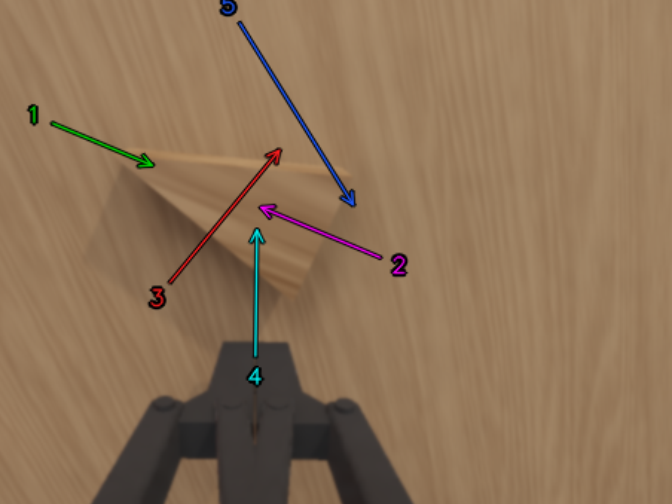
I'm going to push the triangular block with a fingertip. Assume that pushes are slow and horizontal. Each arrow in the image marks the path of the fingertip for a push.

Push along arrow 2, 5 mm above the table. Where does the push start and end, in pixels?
From (380, 257) to (261, 207)

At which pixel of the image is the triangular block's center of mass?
(255, 207)

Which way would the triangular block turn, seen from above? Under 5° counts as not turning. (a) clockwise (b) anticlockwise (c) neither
c
